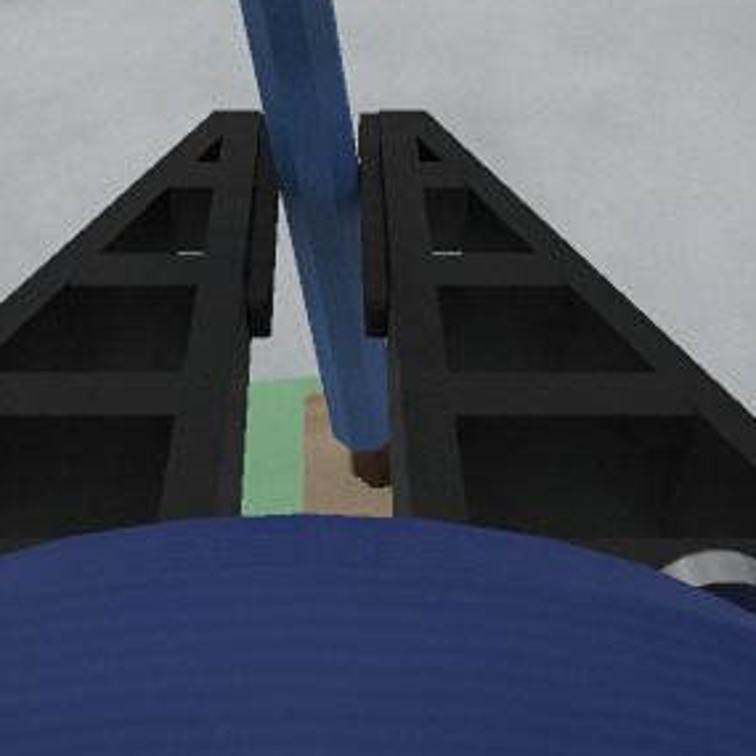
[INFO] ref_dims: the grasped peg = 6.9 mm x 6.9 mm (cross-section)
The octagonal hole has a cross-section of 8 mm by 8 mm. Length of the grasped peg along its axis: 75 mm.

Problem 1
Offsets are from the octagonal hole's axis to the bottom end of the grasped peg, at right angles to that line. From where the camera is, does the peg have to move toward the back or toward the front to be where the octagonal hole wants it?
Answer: back
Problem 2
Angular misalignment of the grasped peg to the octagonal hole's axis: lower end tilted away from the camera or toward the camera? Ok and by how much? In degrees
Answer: 0°
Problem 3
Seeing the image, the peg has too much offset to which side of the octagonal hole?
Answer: The left
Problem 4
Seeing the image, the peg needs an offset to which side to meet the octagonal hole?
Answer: The right
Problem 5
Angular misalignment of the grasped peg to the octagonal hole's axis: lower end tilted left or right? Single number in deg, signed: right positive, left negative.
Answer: 0
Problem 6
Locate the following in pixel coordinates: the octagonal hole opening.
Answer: (384, 453)
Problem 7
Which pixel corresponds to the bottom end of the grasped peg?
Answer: (366, 423)
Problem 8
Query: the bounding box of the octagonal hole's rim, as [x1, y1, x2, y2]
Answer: [349, 421, 421, 486]
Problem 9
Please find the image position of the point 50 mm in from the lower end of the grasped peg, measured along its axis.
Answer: (294, 41)
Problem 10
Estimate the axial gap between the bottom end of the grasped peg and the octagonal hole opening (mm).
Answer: 8 mm
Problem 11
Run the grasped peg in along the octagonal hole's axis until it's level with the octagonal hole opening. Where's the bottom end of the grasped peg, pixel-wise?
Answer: (374, 469)
